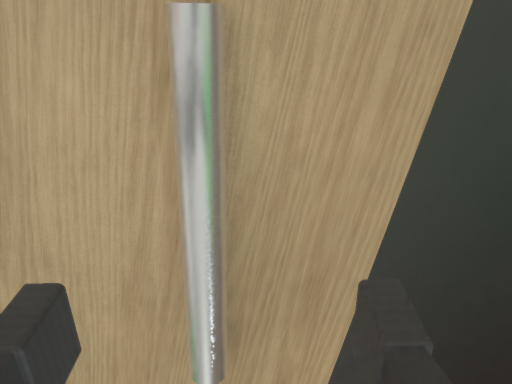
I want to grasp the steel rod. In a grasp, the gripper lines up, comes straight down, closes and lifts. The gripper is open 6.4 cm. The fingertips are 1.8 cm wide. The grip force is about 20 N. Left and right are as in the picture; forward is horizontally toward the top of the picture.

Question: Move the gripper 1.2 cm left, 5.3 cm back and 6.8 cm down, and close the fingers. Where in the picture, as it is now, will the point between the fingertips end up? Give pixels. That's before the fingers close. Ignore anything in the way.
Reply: (206, 301)

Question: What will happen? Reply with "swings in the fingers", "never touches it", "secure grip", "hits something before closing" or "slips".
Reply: secure grip

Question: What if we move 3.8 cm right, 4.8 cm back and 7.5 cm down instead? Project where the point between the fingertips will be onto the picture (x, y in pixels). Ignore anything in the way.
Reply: (318, 281)

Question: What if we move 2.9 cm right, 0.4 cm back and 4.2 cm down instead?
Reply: (314, 236)

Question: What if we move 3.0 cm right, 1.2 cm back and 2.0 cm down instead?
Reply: (325, 301)

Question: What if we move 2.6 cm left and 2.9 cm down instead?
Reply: (133, 246)

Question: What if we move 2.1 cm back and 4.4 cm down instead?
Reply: (228, 275)

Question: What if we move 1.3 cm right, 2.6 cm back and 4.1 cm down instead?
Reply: (266, 291)

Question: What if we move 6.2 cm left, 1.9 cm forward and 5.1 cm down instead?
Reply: (32, 160)

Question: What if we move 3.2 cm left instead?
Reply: (73, 317)
